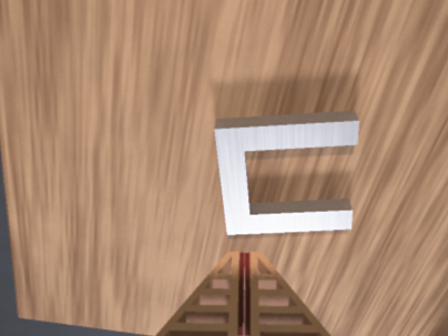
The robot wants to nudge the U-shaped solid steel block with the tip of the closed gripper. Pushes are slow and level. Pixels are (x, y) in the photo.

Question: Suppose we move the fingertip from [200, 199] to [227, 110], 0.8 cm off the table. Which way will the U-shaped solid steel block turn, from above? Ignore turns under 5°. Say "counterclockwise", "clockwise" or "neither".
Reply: clockwise
